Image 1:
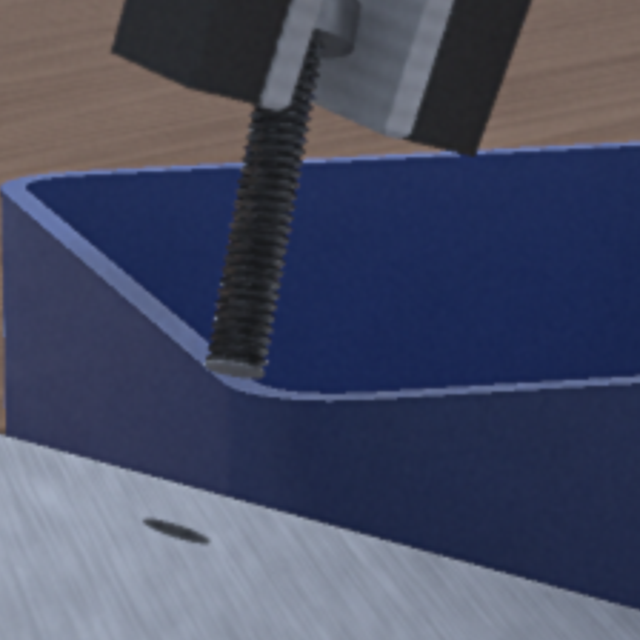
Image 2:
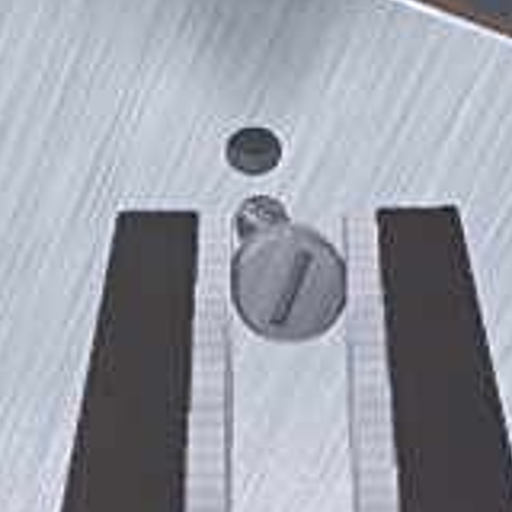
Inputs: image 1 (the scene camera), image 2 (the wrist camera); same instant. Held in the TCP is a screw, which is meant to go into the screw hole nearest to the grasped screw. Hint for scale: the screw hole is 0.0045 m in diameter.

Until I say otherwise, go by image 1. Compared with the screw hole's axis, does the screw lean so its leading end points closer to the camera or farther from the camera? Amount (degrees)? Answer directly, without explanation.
closer, 20 deg

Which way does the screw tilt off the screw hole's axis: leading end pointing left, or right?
right

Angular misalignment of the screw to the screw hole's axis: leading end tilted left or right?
right

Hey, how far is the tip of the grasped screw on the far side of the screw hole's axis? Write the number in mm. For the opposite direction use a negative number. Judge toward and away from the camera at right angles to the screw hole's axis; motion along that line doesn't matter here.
0.4
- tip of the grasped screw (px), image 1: (234, 371)
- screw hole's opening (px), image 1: (176, 531)
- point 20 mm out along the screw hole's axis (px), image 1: (272, 231)
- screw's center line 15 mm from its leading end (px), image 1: (275, 143)
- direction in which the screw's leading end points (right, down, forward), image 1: [-0.19, 0.97, -0.13]
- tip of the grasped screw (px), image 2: (260, 219)
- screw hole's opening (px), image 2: (253, 151)
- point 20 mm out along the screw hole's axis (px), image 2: (251, 285)
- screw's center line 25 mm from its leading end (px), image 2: (290, 288)
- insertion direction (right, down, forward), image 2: [0.00, -0.57, 0.82]
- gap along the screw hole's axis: 10.8 mm
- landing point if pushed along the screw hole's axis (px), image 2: (260, 150)
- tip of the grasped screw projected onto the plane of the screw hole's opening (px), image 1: (183, 532)

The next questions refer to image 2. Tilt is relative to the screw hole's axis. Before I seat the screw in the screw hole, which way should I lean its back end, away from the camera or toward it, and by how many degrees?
Away from the camera, by 20 degrees.
